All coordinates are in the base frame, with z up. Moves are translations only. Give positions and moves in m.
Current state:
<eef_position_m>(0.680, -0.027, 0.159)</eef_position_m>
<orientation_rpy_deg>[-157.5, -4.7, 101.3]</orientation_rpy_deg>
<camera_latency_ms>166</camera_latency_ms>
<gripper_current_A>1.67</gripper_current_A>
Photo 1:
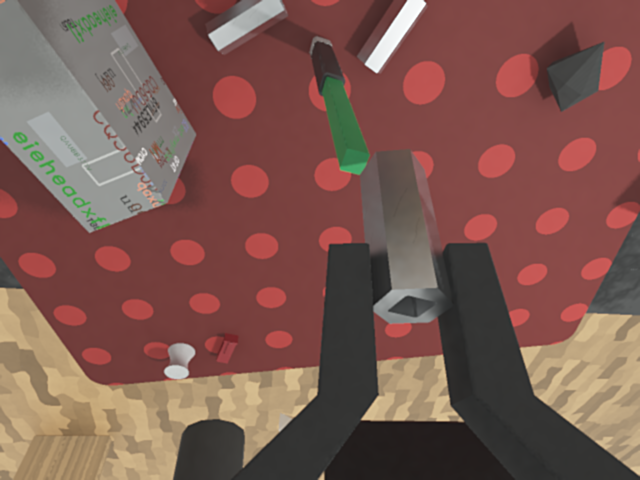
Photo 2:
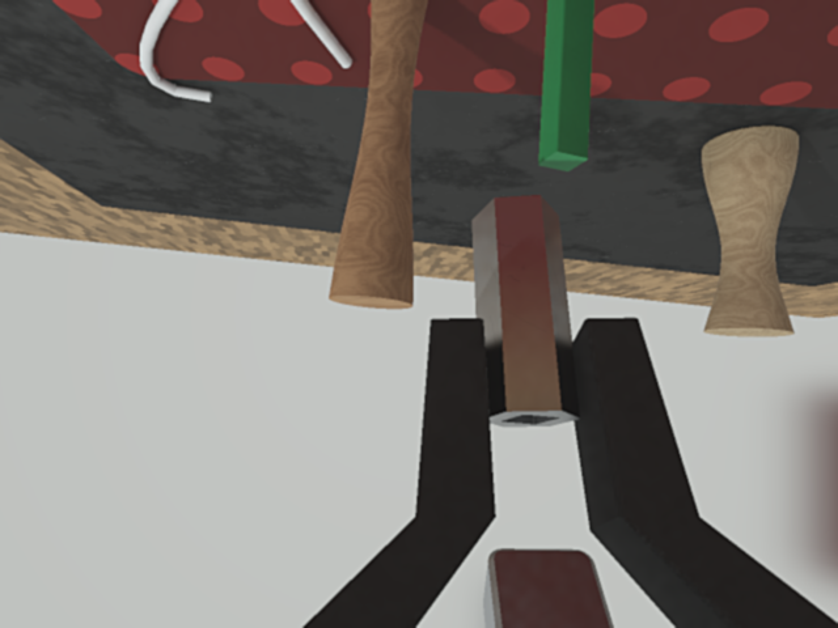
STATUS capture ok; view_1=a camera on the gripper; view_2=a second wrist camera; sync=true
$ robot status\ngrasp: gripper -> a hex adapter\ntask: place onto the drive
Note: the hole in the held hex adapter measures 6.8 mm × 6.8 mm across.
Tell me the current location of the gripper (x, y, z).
(0.680, -0.027, 0.159)
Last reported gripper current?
1.67 A
